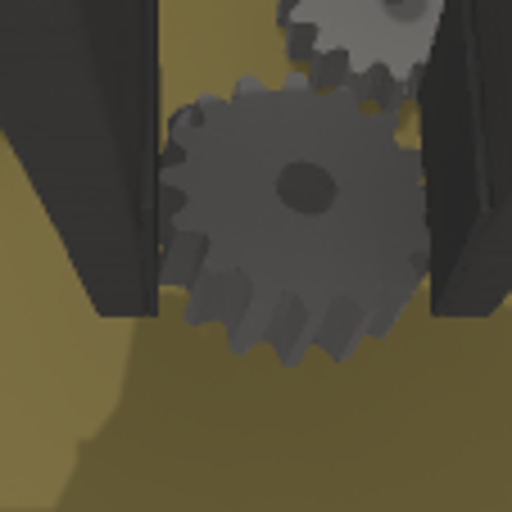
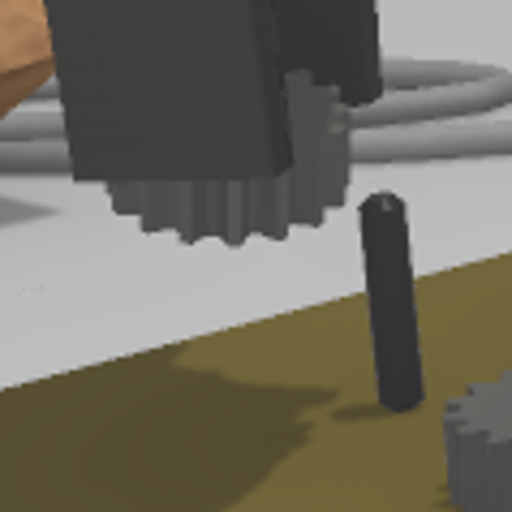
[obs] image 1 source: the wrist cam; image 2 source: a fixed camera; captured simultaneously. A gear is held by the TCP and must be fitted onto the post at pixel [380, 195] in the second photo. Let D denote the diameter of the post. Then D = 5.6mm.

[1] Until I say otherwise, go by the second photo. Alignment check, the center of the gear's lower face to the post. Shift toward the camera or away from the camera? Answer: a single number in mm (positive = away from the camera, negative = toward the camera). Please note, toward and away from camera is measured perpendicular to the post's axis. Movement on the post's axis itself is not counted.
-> 2.7
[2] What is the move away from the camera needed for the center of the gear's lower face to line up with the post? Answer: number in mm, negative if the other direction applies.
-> 2.7
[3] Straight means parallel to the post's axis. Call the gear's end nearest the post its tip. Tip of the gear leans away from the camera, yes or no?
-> Yes
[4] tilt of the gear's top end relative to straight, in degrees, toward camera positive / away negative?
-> +14°
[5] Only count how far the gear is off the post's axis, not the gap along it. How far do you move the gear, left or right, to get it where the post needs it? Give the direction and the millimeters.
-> 17.3 mm right
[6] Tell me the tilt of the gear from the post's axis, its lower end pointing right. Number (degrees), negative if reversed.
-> -6
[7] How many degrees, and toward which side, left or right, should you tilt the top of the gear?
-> 6 degrees, left
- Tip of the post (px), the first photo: [193, 122]
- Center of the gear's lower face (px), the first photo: [281, 242]
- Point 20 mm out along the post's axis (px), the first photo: [193, 27]
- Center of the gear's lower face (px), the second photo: [228, 187]
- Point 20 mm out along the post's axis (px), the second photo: [363, 28]
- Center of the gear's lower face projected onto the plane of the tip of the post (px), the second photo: [231, 218]
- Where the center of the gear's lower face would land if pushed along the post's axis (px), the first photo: [279, 256]
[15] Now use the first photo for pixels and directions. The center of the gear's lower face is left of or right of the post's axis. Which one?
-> Right
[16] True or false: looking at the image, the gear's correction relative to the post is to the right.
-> False
